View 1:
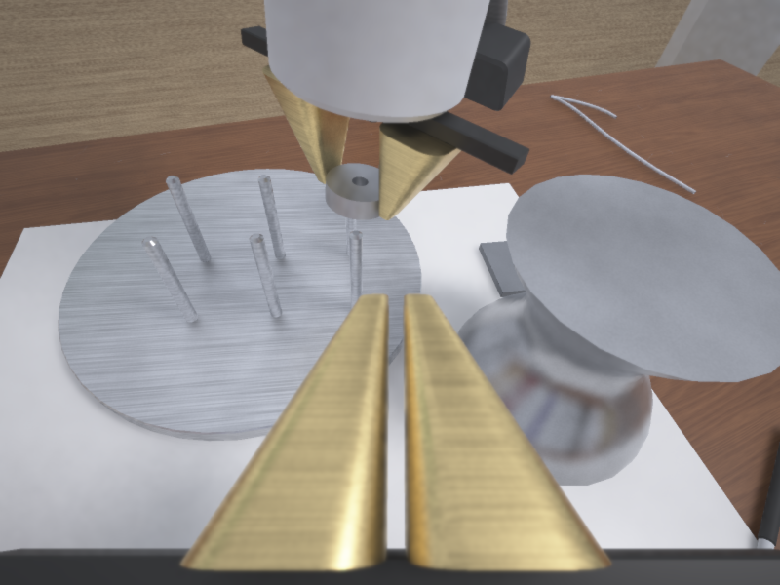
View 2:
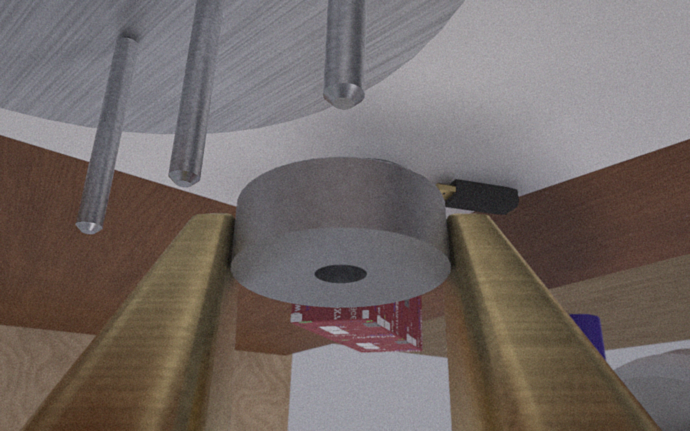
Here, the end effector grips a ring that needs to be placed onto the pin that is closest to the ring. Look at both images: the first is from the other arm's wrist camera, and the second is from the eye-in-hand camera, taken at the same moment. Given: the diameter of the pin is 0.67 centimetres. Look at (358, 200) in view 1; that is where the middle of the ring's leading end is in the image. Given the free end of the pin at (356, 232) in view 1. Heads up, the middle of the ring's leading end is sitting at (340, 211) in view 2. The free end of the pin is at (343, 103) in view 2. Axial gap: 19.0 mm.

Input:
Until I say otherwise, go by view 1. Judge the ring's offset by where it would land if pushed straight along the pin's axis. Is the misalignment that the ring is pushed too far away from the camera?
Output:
Yes

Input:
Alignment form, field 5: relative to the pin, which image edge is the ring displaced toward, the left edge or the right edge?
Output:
Right edge

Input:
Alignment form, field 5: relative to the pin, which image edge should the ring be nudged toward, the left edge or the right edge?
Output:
Left edge

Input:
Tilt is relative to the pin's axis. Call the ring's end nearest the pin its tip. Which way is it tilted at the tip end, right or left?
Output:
left

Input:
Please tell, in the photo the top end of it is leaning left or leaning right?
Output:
right

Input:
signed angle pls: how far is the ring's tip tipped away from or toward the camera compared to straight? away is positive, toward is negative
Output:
-3°

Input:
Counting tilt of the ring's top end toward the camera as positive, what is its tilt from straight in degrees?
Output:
-3°
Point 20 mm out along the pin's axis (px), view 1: (355, 199)
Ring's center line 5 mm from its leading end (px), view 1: (359, 190)
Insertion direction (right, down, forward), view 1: [-0.08, 0.63, 0.77]
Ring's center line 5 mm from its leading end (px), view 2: (340, 243)
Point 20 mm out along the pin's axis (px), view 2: (339, 221)
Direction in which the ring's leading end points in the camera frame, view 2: [0.00, -0.89, 0.45]
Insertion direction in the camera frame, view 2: [0.03, -0.93, 0.38]
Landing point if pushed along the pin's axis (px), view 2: (344, 98)
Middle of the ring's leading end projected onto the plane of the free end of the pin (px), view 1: (358, 231)
